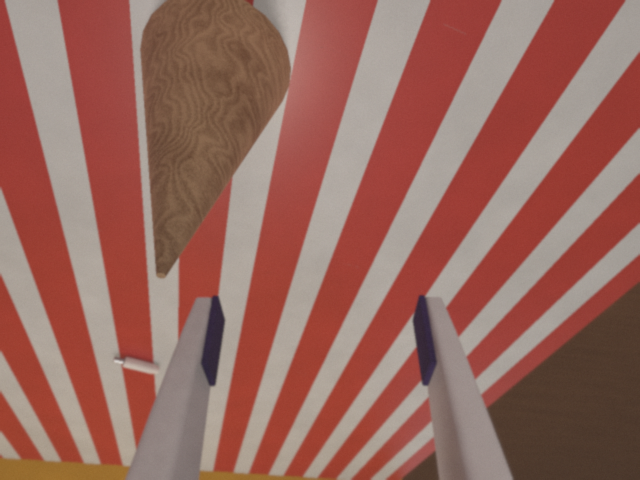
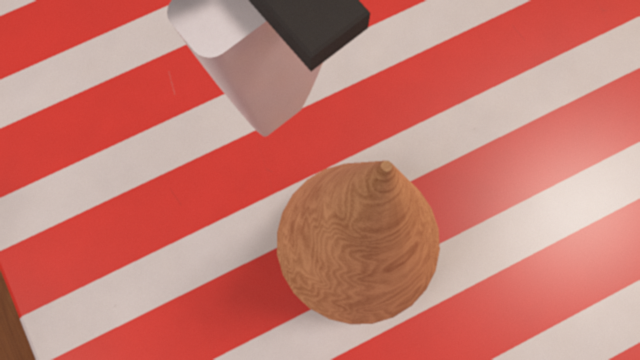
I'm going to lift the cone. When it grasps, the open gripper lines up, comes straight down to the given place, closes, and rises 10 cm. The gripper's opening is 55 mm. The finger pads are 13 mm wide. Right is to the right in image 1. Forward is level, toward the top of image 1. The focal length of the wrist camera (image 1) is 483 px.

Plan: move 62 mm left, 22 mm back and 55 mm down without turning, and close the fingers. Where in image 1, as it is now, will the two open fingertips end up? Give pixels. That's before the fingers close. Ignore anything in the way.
(92, 220) and (232, 220)

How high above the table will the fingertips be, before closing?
114 mm

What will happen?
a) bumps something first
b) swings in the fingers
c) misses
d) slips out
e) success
e

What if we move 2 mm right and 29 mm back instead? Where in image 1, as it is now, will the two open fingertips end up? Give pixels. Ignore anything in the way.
(241, 356) and (407, 356)

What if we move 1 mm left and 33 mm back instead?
(233, 361) and (397, 361)

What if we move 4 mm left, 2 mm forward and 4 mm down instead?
(209, 292) and (400, 292)

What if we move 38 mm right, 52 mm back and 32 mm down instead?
(343, 312) and (477, 312)

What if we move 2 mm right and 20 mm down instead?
(237, 254) and (413, 254)

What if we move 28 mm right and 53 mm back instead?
(320, 387) and (470, 387)

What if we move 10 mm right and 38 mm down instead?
(266, 213) and (429, 213)

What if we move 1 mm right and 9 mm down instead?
(231, 283) and (416, 282)
